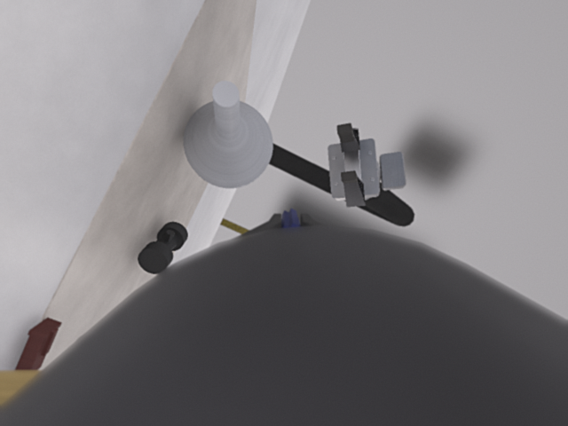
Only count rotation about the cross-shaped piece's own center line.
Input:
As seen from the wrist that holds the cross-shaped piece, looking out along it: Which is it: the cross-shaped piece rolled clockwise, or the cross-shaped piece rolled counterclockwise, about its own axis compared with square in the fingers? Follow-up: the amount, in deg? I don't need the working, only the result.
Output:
Clockwise, 27 degrees
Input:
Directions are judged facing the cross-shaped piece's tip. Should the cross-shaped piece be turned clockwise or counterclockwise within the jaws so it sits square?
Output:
Clockwise
